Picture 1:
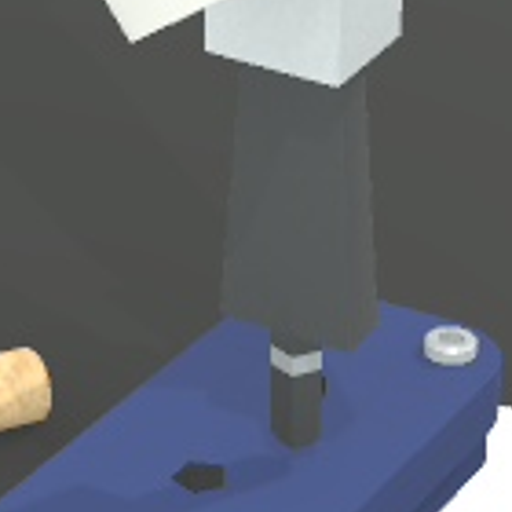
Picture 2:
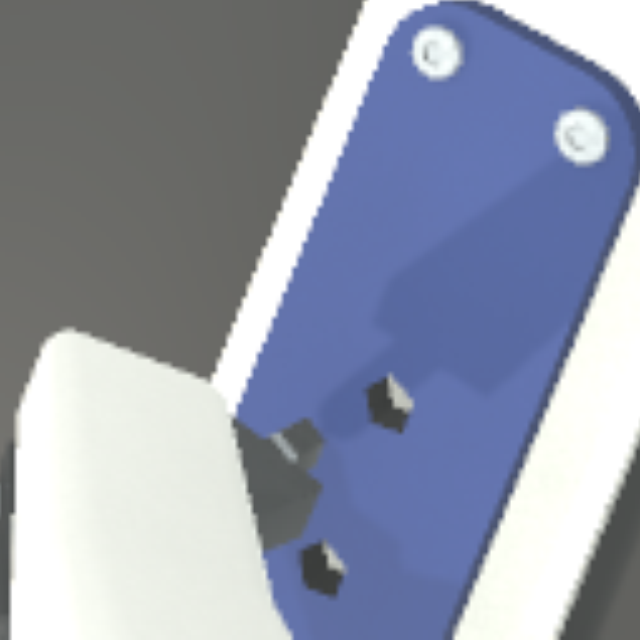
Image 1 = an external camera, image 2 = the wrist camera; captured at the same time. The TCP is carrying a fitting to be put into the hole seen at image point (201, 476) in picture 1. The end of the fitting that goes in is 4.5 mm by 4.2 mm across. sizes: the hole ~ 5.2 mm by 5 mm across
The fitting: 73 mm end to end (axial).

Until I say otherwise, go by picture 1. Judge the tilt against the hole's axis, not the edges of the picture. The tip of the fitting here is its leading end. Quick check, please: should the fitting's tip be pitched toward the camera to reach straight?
Yes

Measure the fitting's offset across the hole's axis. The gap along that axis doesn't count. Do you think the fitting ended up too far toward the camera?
No

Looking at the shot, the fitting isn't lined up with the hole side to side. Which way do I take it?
Left

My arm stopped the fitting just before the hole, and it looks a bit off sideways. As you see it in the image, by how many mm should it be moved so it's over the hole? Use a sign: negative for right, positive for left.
+8.2 mm
